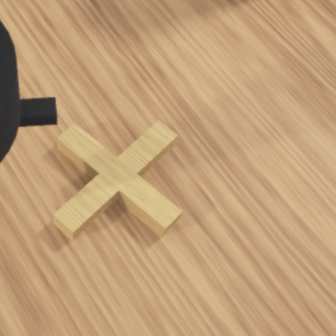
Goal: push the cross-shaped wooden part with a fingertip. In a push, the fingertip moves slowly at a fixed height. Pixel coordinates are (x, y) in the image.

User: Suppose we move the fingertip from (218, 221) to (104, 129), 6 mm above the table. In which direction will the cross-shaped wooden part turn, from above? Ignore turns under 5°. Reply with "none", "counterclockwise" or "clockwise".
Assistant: counterclockwise

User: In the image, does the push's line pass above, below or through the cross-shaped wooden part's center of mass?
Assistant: Above it

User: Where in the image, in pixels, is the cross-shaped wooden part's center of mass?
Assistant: (116, 178)

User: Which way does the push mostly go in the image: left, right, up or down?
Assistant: left
